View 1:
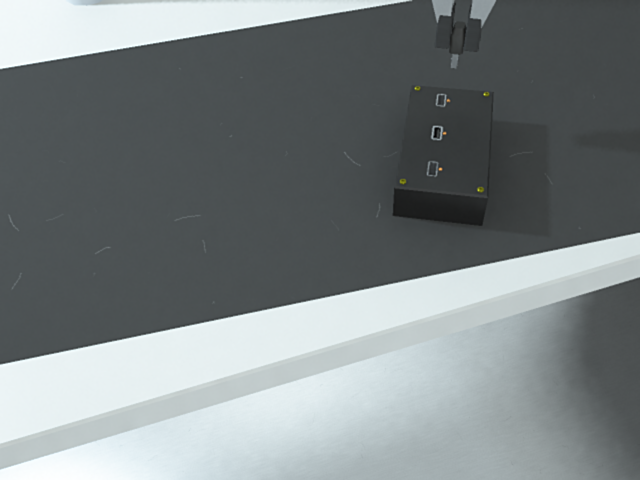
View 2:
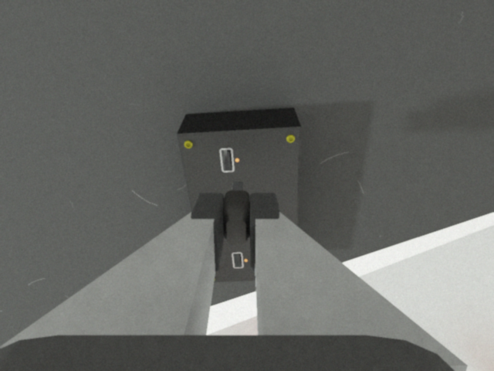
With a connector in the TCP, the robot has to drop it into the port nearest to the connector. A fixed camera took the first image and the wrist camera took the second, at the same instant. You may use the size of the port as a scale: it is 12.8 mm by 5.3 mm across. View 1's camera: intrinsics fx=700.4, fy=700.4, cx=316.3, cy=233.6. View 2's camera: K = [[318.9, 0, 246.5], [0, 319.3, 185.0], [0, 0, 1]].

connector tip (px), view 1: [454, 64]
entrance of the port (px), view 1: [441, 100]
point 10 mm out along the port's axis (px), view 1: [442, 89]
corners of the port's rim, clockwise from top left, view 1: [438, 94], [445, 95], [443, 105], [437, 105]
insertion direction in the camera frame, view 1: [0.05, 0.63, 0.77]
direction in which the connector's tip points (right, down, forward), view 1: [0.01, 0.72, 0.69]
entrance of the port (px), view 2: [227, 160]
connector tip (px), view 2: [237, 193]
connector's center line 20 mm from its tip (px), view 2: [236, 216]
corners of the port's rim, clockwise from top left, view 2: [220, 149], [230, 149], [233, 170], [223, 171]
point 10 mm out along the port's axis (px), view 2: [226, 169]
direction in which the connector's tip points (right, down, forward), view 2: [-0.01, -0.43, 0.90]
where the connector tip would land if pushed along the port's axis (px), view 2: [239, 158]
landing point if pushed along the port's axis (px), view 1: [449, 100]

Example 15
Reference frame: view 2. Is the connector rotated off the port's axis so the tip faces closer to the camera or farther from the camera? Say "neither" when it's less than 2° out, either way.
farther

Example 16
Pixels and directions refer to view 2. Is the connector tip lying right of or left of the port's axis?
right

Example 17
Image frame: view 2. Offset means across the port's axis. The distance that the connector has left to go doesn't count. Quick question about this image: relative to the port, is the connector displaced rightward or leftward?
It's displaced rightward.

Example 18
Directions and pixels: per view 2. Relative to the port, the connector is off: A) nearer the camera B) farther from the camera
A

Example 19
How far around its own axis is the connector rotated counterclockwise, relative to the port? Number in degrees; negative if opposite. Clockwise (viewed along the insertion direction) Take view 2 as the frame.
-3
